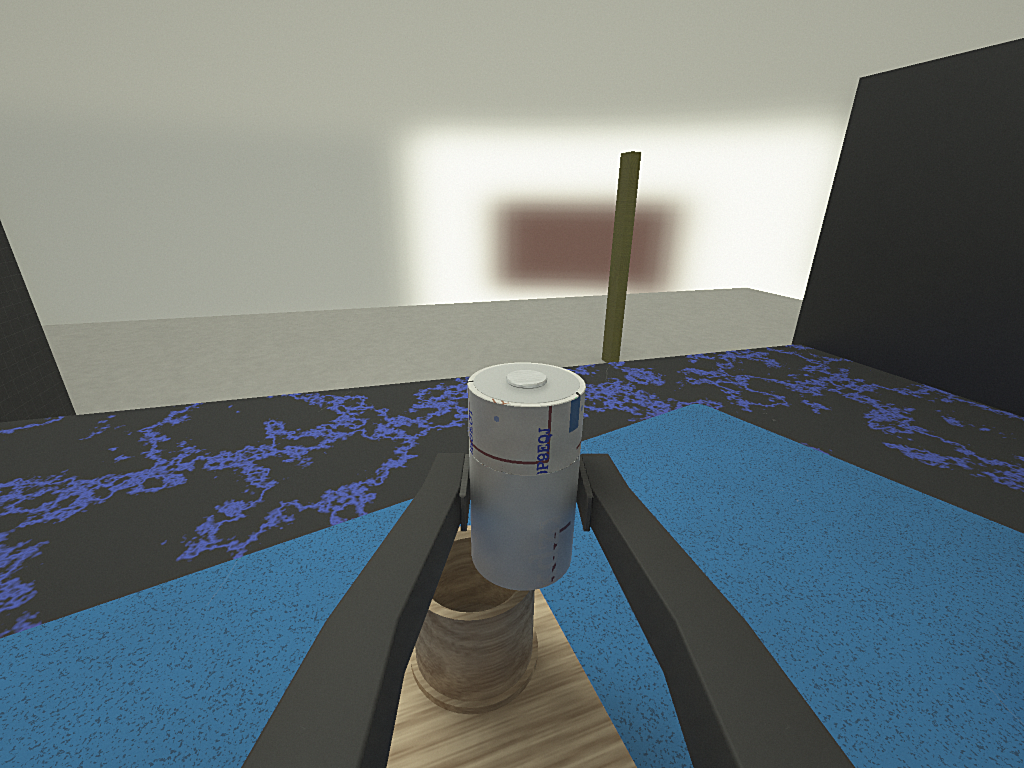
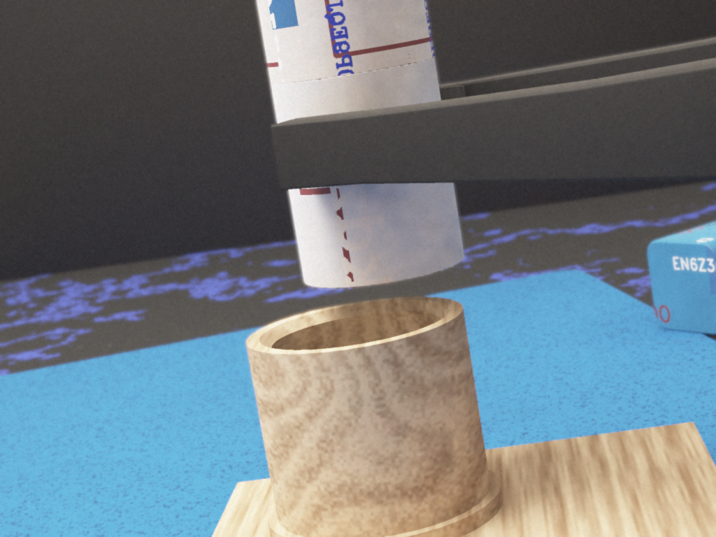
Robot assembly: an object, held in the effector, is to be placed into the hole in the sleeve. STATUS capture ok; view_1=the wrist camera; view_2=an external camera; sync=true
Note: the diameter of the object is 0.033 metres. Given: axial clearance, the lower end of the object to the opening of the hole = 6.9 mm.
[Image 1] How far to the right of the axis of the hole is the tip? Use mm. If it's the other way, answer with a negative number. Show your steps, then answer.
Tip at (521, 552), hole at (472, 566)
Gap along the axis ≈ 6.9 mm
Pushed straight in, it lands at (520, 568)
Its miss has a component of 48.4 px to the right
Scale that way ≈ 2.96 px/mm
Offset = 48.4 / 2.96 = 16.4 mm
So: 16.4
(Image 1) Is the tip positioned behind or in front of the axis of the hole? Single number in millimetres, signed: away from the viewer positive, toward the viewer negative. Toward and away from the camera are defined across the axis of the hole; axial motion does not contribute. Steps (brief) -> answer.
Image 1: tip at (521, 552), hole at (472, 566)
Image 2: tip at (384, 270), hole at (354, 323)
Let g be the gap along the axis, d the offset away from image 1's camera, and s the offset to the right in image 1
s ≈ 16.3 mm
In image 1 it looks 3.6 mm out along the axis: 0.72 g + 0.69 d - 0.05 s = 3.6
In image 2 it looks 7.8 mm across the axis (right is positive): -0.9 d + 0.43 s = 7.8
Solving: g = 7.0 mm, d = -0.9 mm
So: -0.9
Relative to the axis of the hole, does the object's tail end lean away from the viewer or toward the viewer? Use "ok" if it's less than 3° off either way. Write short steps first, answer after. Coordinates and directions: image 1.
If it were straight, the object would be seen about 48° from end-on
It's seen about 48° from end-on
Its tail end leans 48 - 48 = 0°
So: ok
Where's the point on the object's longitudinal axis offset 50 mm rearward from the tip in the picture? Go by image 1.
(525, 416)
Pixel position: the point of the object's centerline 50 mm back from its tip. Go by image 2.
(345, 24)
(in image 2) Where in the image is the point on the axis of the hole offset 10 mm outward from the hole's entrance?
(346, 273)
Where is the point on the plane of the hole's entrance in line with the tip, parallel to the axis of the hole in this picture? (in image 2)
(389, 303)
